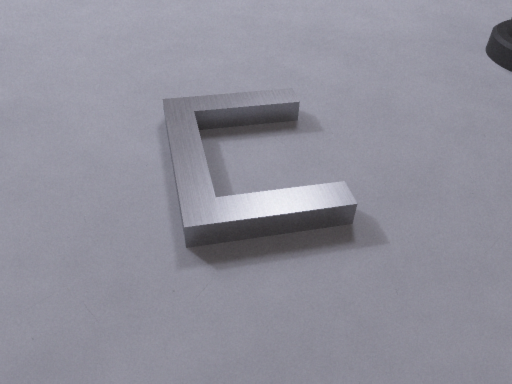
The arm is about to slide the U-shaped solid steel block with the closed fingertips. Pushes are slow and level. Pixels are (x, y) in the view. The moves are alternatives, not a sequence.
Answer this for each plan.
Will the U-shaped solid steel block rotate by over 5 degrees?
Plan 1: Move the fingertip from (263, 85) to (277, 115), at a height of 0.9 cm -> Yes.
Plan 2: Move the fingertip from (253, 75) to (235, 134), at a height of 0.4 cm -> No.
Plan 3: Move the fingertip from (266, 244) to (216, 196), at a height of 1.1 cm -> Yes.
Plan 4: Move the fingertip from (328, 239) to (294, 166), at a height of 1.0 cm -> Yes.
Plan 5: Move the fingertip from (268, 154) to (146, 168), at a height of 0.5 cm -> No.
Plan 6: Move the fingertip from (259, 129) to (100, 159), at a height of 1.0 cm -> Yes.
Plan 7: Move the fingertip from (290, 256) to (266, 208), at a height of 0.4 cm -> No.
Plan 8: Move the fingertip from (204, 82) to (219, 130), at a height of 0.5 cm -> No.
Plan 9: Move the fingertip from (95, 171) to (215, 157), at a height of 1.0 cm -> No.
